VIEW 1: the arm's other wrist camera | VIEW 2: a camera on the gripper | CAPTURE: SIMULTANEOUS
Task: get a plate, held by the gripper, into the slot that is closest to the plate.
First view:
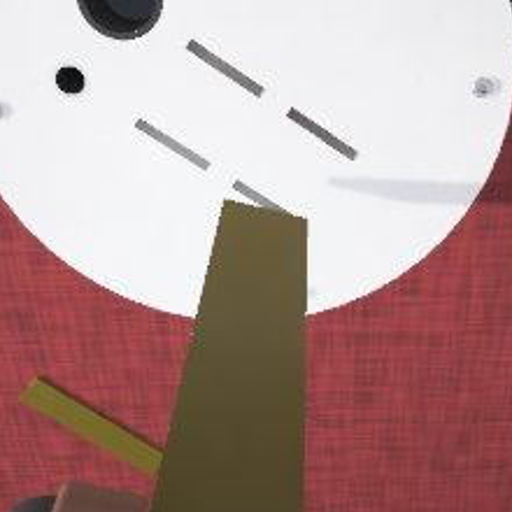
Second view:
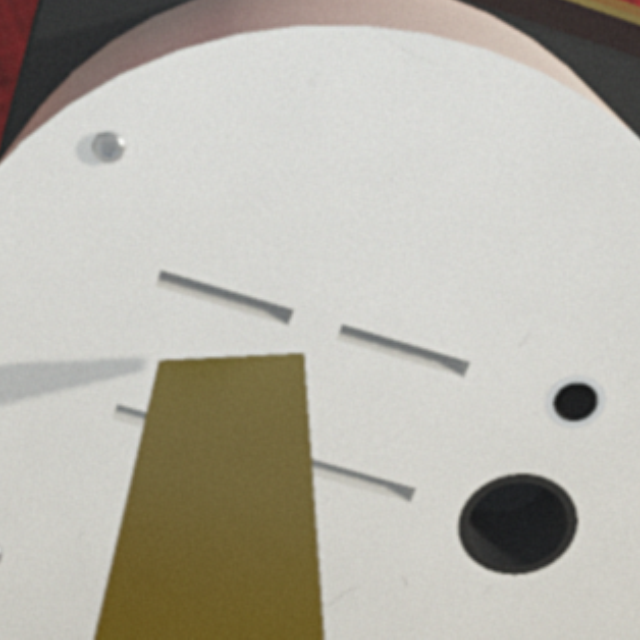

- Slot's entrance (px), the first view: (267, 204)
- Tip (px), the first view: (264, 211)
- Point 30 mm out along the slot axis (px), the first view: (262, 273)
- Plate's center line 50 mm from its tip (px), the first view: (243, 382)
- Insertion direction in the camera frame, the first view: [0.02, -0.42, 0.91]
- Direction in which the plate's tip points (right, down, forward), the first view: [0.05, -0.48, 0.88]
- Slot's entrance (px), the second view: (225, 297)
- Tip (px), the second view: (232, 363)
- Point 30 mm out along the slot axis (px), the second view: (212, 407)
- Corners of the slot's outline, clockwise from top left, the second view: (160, 269), (294, 309), (288, 325), (154, 286)
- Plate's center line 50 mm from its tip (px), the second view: (213, 592)
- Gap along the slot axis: 11.8 mm
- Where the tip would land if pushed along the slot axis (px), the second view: (235, 323)
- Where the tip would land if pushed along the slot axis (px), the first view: (266, 188)

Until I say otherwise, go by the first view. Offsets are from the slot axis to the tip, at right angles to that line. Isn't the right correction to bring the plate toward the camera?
No

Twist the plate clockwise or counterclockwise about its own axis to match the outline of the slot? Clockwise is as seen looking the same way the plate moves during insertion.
Clockwise

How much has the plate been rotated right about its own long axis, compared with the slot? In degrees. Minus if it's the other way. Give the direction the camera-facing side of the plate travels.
-21

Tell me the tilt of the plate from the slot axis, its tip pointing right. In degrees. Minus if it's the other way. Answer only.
+2

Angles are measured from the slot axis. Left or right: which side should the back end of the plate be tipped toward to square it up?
Right

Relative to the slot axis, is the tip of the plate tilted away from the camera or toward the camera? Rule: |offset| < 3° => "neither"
Toward

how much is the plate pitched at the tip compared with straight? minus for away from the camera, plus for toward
+4°

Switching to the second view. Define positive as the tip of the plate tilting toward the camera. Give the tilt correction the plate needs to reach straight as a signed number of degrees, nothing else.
4

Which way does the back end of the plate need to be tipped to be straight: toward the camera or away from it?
The back end needs to be tipped away from the camera.
